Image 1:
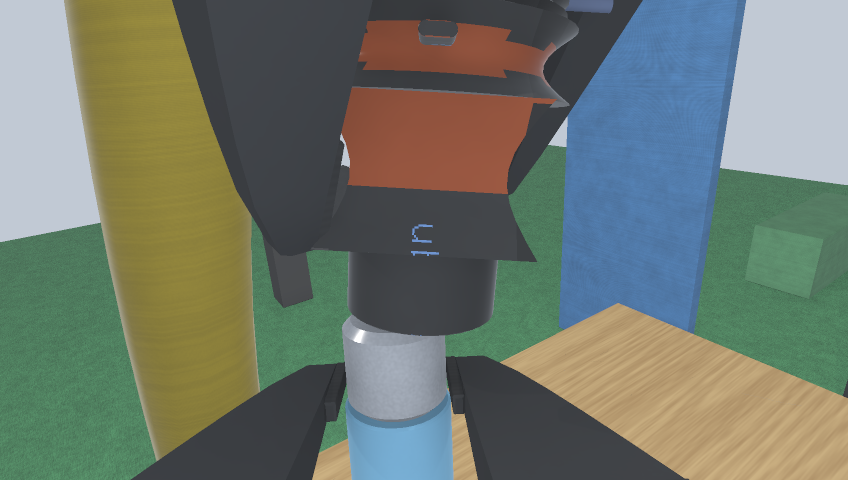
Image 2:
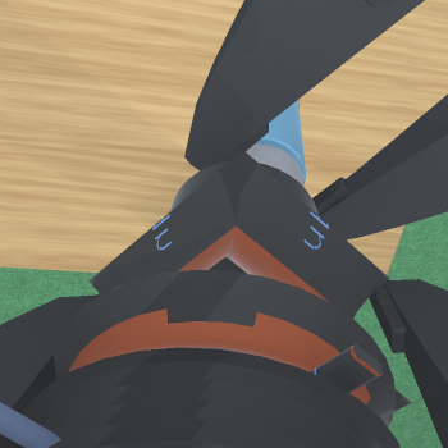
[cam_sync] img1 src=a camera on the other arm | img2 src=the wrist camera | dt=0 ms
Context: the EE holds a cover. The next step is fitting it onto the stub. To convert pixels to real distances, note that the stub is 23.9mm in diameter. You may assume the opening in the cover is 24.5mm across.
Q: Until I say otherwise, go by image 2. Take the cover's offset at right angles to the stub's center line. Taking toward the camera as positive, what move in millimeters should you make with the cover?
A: -7 mm

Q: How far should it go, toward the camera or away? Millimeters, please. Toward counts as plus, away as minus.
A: -7 mm

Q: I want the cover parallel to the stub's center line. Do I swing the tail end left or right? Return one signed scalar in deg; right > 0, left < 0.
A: 4

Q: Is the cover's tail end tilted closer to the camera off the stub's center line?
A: Yes

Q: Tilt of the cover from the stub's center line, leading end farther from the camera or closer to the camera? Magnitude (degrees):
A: 4 degrees farther
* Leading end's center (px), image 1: (420, 305)
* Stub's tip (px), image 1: (392, 315)
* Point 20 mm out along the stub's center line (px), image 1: (387, 231)
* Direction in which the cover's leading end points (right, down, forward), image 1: [-0.06, 0.97, 0.23]
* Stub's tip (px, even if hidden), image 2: (256, 235)
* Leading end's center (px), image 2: (244, 223)
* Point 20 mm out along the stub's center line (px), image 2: (256, 303)
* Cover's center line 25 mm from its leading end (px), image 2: (233, 307)
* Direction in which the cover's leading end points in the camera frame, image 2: [0.04, -0.50, 0.86]
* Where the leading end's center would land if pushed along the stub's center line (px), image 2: (244, 212)
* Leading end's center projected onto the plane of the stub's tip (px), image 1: (421, 319)

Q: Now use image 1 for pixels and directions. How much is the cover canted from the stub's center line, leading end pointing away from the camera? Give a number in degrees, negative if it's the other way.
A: 1

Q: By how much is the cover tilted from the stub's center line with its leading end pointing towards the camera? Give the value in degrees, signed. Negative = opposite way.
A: -1
